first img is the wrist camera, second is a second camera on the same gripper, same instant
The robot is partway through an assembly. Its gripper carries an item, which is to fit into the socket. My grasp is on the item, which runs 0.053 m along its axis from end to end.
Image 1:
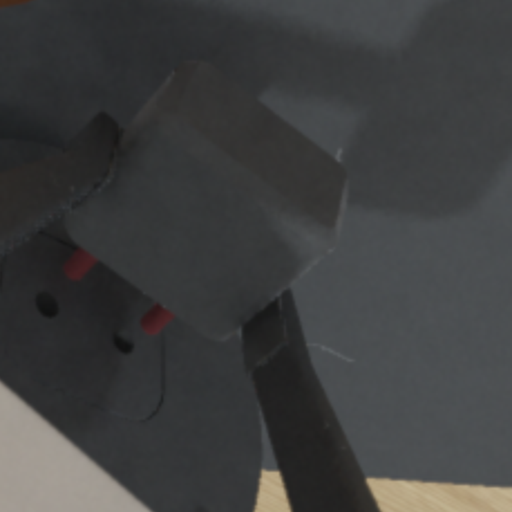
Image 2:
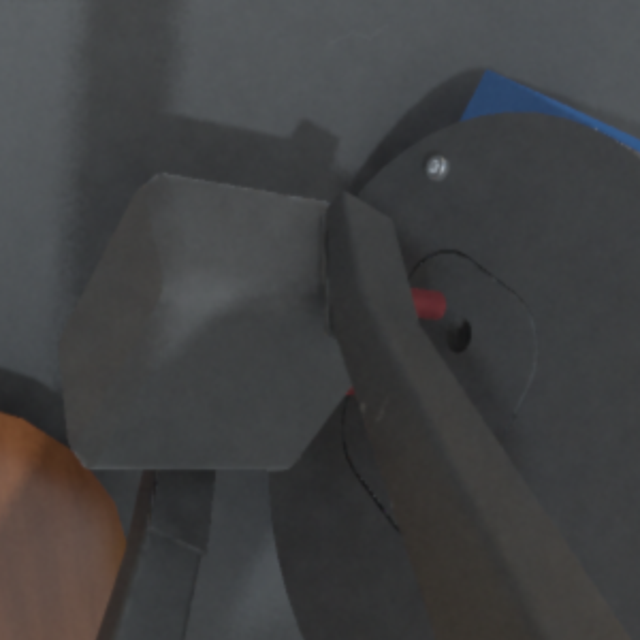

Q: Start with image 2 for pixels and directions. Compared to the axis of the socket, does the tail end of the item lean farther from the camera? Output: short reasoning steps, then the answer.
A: If it were straight, the item would be seen about 47° from end-on
It's seen about 51° from end-on
Its tail end leans 51 - 47 = 4° farther from the camera, so its tip points closer to the camera
So: Yes

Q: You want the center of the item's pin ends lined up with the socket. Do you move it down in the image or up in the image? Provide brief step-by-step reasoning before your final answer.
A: Tip at (409, 344), socket at (431, 387)
Gap along the axis ≈ 2.9 mm
Pushed straight in, it lands at (421, 348)
Its miss has a component of 35.0 px up in the image
Scale that way ≈ 6.45 px/mm
Offset = 35.0 / 6.45 = 5.4 mm
So: Down

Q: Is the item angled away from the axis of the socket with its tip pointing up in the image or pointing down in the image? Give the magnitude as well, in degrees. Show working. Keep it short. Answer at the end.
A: Tip at (409, 344)
50 mm back along its center line: (122, 319)
If it were straight, that would be at (145, 270)
The difference has a component of 54.0 px down in the image
At about 7.7 px/mm, that's 54.0 / 7.7 = 7.0 mm
Its tail end leans asin(7.0 / 50) = 8° that way, so its tip points up in the image
So: Up, 8°

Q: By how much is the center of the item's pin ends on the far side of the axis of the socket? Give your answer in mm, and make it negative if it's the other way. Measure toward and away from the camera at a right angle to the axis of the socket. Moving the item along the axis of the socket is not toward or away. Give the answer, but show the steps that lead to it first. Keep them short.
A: Image 2: tip at (409, 344), socket at (431, 387)
Image 1: tip at (110, 299), socket at (86, 323)
Let g be the gap along the axis, d the offset away from image 2's camera, and s the offset downward in image 2
s ≈ -5.4 mm
In image 2 it looks 4.7 mm out along the axis: 0.71 g + 0.71 d + 0.02 s = 4.7
In image 1 it looks -1.2 mm across the axis (down is positive): -0.9 d - 0.43 s = -1.2
Solving: g = 2.9 mm, d = 3.9 mm
So: 3.9

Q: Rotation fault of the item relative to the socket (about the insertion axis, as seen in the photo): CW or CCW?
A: CW

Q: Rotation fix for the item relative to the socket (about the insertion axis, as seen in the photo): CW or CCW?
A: CCW
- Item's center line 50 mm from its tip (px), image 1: (257, 151)
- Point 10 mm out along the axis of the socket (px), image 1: (118, 300)
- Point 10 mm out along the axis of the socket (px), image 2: (385, 375)
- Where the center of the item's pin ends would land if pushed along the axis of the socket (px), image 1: (101, 305)
